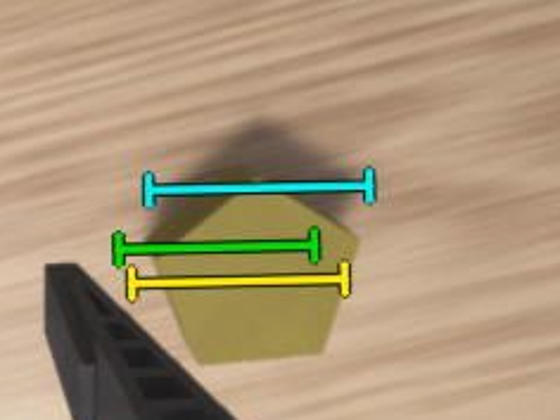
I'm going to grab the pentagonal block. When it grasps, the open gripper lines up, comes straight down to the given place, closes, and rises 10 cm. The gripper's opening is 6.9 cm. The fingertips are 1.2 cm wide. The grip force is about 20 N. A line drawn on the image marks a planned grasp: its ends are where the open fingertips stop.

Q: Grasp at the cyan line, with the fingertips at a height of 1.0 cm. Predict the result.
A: It slips out as the fingers close.
